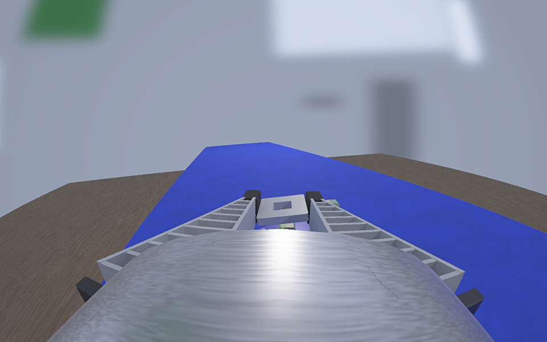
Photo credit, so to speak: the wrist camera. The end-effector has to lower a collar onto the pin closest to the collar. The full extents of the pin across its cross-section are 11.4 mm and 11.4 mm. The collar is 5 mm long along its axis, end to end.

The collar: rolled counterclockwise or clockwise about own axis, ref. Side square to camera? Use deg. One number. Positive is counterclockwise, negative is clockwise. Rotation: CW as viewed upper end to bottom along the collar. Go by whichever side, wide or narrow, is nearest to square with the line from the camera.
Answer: -4
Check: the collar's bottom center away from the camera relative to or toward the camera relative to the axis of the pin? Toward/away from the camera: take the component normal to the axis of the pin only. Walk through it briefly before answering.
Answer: Bottom at (283, 212), pin at (287, 224)
Gap along the axis ≈ 11.6 mm
Pushed straight on, it lands at (283, 228)
Its miss has a component of 3.6 px toward the camera
Scale that way ≈ 0.67 px/mm
Offset = 3.6 / 0.67 = 5.4 mm
Answer: Toward
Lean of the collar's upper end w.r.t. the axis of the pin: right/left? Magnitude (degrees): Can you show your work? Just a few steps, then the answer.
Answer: Bottom at (283, 212)
10 mm back along its center line: (281, 198)
If it were straight, that would be at (282, 198)
The difference has a component of 1.4 px left
At about 1.56 px/mm, that's 1.4 / 1.56 = 0.9 mm
Its upper end leans asin(0.9 / 10) = 5° that way, so its bottom points right
Answer: Left, 5°
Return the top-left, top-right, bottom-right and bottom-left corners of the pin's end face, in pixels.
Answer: (280, 221), (293, 221), (293, 227), (280, 227)
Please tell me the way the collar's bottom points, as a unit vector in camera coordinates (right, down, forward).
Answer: [0.13, 0.96, 0.25]
